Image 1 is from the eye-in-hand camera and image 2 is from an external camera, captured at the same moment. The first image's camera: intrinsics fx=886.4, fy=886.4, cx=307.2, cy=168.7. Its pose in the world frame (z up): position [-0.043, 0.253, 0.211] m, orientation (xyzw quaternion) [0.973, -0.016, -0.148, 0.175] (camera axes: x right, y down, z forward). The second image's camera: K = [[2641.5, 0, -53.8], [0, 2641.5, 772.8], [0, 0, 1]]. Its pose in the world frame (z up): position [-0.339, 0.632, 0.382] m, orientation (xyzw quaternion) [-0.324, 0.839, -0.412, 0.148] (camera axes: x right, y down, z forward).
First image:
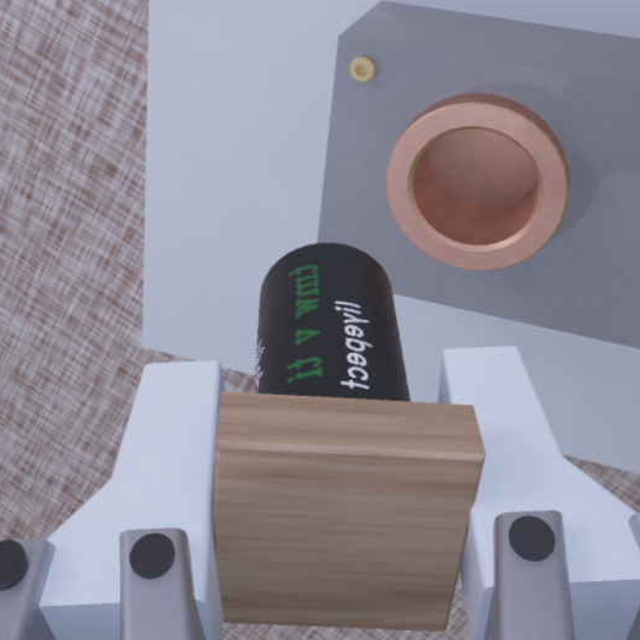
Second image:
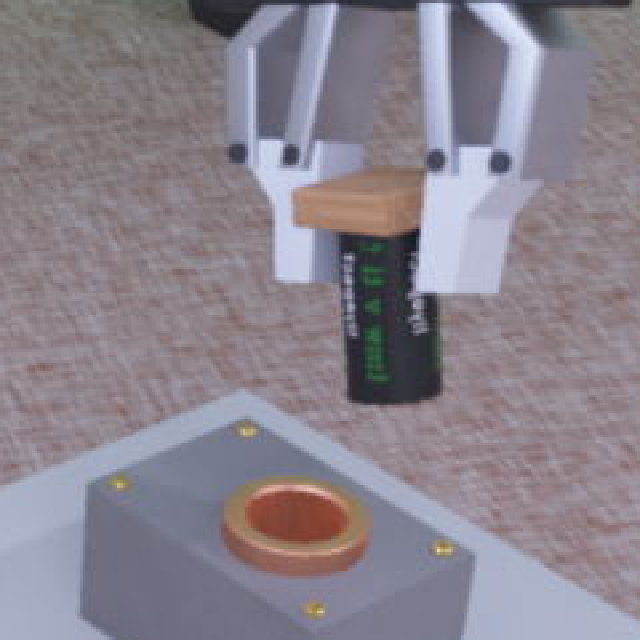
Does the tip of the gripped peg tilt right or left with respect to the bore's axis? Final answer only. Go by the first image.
Left
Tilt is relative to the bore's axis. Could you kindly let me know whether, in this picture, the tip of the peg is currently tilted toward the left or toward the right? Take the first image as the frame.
The tip is tilted toward the left.
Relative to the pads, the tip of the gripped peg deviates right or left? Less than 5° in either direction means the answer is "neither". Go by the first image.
neither
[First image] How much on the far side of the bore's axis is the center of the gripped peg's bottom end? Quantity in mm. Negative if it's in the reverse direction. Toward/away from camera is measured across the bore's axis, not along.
11.3
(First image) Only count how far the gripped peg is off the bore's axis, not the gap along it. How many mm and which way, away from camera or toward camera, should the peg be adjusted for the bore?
11.3 mm toward the camera.
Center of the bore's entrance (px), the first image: (474, 190)
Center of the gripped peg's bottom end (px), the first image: (326, 299)
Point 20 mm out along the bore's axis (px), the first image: (460, 234)
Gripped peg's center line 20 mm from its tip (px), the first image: (330, 385)
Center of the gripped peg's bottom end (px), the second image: (394, 393)
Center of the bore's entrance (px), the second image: (297, 513)
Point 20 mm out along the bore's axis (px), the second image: (305, 438)
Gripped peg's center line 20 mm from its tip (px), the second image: (390, 302)
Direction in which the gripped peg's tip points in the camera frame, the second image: [0.11, 0.92, 0.37]
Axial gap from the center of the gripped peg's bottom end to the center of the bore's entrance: 37.1 mm
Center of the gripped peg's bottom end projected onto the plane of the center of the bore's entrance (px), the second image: (374, 536)
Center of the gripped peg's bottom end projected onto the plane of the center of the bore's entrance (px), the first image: (376, 207)
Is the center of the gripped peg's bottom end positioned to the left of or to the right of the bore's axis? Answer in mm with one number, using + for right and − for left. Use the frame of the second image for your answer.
18.1
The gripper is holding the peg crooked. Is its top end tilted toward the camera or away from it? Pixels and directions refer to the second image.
away
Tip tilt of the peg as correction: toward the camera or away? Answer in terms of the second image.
As correction, the tip should be tilted 15° away from the camera.
